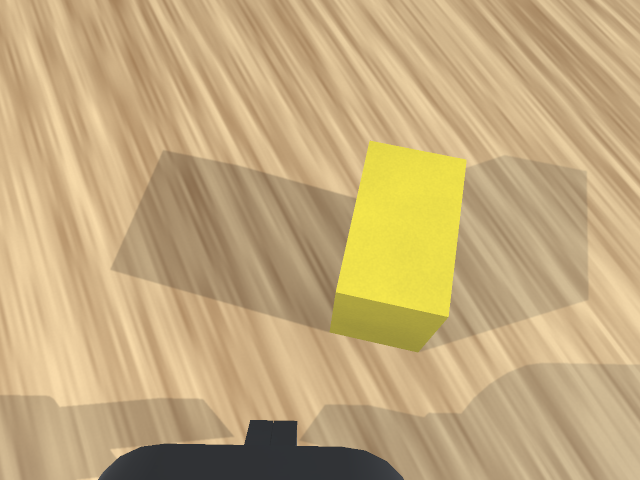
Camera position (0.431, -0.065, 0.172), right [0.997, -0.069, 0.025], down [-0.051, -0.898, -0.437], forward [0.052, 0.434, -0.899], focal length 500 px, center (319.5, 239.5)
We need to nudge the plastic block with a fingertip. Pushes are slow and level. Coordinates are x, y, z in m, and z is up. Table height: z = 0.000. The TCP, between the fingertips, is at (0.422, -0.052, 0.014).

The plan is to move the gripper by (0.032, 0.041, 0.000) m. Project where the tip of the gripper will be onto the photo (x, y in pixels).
(364, 300)

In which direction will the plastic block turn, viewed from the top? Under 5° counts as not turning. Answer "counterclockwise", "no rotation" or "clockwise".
no rotation
